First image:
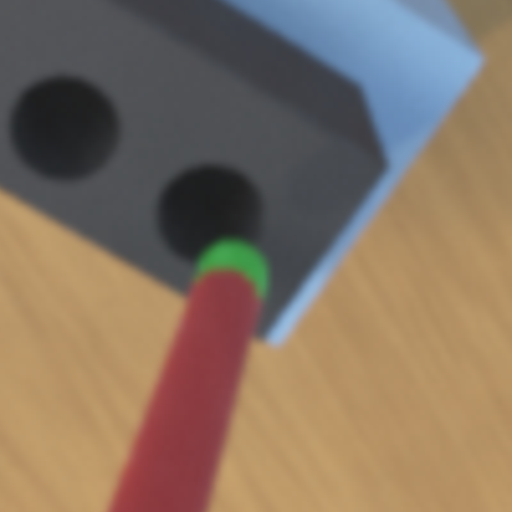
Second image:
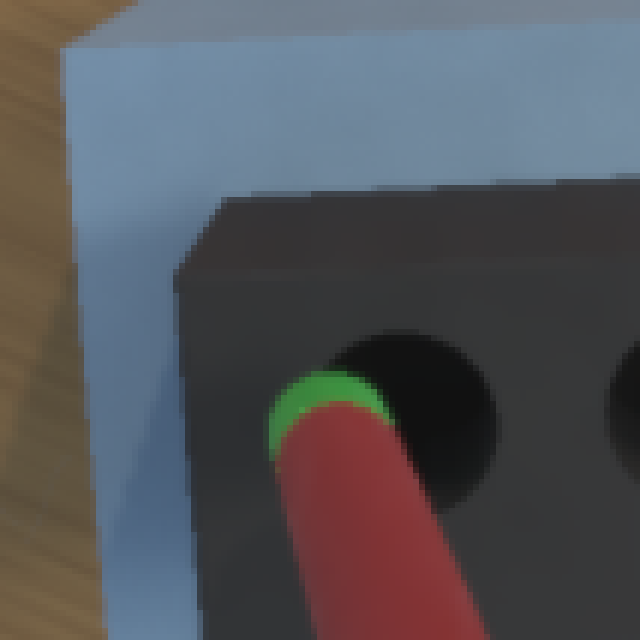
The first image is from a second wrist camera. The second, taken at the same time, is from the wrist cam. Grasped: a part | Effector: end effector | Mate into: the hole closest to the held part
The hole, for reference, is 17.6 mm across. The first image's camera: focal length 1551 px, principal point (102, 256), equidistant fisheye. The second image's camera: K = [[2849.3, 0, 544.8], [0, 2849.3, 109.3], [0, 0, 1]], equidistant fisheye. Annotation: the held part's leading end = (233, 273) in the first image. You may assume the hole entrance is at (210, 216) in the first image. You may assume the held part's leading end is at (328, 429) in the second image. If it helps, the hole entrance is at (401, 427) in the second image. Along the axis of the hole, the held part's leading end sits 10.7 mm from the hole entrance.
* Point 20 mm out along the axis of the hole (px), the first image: (211, 265)
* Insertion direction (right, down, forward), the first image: [0.06, -0.39, 0.92]
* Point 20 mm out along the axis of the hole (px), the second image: (391, 482)
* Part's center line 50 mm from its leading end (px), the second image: (382, 586)
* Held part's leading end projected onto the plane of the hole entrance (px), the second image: (336, 402)
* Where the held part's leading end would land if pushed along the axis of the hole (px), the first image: (232, 246)
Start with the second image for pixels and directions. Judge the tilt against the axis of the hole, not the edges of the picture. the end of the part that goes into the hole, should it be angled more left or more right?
right
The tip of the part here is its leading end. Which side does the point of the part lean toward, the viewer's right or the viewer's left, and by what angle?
The viewer's left, 8°
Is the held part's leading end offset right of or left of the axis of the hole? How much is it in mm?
Left, 5.9 mm
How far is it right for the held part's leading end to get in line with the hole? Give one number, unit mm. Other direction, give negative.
5.9
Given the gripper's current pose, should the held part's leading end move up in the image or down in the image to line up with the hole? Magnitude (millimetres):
Down, 2.3 mm
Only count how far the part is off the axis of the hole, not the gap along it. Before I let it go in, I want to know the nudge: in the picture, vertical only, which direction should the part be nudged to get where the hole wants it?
Down
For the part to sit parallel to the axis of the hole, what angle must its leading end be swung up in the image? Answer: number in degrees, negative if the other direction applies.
1
